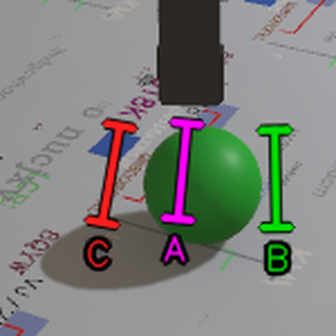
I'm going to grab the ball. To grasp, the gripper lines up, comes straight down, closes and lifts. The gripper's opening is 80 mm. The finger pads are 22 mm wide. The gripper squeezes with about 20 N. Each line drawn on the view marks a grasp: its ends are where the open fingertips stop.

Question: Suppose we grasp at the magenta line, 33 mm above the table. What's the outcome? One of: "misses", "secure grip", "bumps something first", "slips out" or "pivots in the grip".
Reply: secure grip
